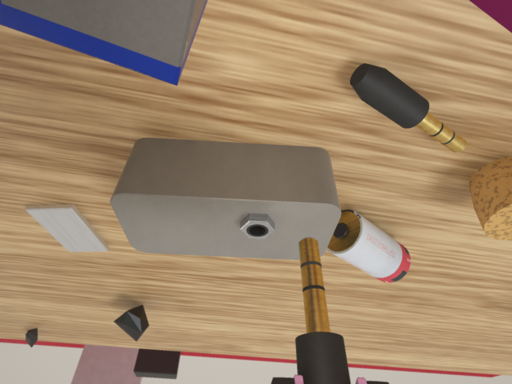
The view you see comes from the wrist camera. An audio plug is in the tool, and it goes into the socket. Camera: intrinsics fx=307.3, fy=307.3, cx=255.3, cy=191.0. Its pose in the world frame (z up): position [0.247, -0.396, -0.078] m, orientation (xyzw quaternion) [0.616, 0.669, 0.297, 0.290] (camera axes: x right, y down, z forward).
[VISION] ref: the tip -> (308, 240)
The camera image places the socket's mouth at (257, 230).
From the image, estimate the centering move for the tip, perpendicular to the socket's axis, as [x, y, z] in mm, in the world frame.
[19.3, -15.4, 0.0]
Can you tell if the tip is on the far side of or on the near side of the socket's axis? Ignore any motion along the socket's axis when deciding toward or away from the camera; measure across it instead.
near side
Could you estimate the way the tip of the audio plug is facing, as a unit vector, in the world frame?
[0.00, -0.01, -1.00]
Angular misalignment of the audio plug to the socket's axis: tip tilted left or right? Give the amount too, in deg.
left, 0.4 degrees
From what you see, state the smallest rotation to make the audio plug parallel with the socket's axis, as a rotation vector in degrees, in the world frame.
[0, 0, 0]
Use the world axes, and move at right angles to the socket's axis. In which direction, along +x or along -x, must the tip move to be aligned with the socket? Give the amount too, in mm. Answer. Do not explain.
+x, 19 mm
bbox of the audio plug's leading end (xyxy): [301, 237, 314, 244]
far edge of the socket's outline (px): (258, 235)
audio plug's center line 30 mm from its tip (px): (319, 339)
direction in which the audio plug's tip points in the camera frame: [0.01, -0.76, 0.65]
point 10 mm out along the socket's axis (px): (256, 252)
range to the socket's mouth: 12.6 cm
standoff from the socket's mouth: 16 mm
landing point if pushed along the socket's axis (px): (304, 203)
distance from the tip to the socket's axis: 25 mm
